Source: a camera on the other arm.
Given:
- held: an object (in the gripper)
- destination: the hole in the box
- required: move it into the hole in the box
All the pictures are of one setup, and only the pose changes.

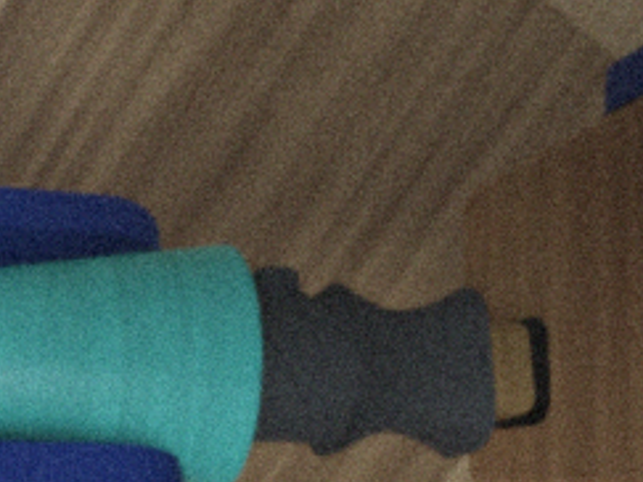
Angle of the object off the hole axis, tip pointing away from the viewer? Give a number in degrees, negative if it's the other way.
0

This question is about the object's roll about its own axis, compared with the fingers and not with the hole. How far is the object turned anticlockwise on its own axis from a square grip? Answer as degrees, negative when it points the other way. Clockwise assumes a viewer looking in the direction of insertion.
-12

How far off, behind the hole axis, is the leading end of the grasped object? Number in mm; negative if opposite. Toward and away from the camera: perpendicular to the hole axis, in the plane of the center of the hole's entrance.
0.3
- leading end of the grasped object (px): (503, 374)
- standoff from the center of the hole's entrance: 1.1 mm

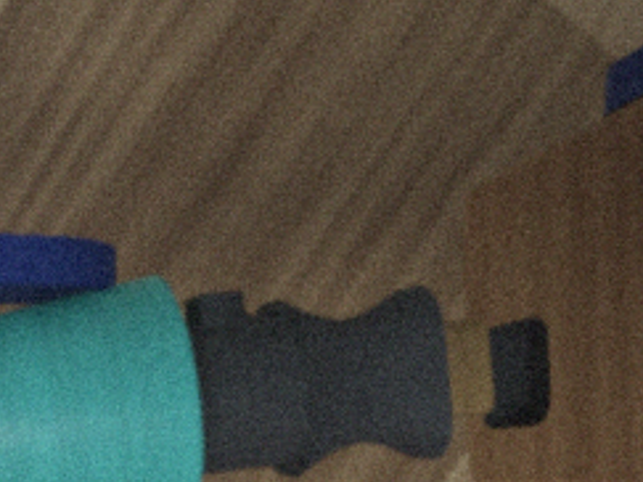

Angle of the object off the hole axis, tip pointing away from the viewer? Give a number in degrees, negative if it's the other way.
-1

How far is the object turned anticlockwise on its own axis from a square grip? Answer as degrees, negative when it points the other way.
0

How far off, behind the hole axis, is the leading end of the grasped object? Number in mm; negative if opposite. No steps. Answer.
-3.1
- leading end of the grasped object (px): (463, 368)
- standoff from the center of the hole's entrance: 8.5 mm

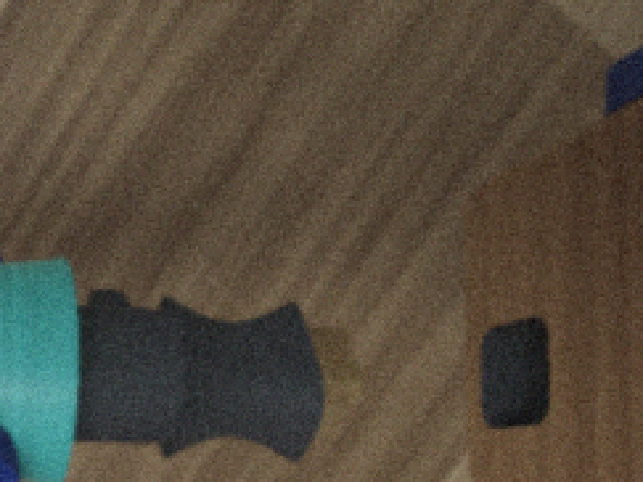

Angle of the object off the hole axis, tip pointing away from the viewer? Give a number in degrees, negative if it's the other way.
0

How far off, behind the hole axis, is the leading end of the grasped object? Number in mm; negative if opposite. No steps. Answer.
8.0
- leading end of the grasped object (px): (338, 382)
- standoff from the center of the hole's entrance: 18.4 mm

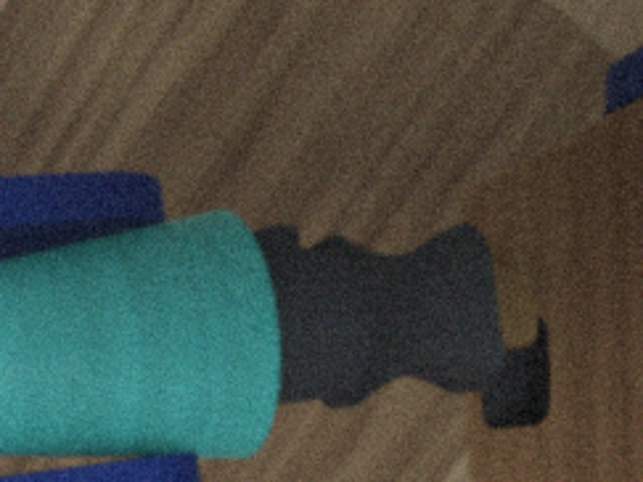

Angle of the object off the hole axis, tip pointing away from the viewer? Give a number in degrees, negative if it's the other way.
4

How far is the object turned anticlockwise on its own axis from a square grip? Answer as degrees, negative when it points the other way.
0

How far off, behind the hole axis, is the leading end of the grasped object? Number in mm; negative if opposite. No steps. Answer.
1.6
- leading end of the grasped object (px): (503, 305)
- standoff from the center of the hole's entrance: 1.0 mm

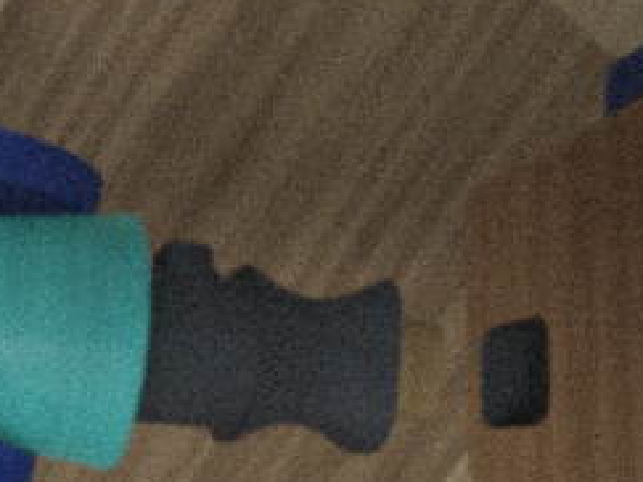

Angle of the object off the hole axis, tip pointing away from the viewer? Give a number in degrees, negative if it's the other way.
0

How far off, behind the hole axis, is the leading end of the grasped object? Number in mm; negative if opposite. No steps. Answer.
-2.1
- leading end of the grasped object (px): (416, 374)
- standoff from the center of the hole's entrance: 13.7 mm
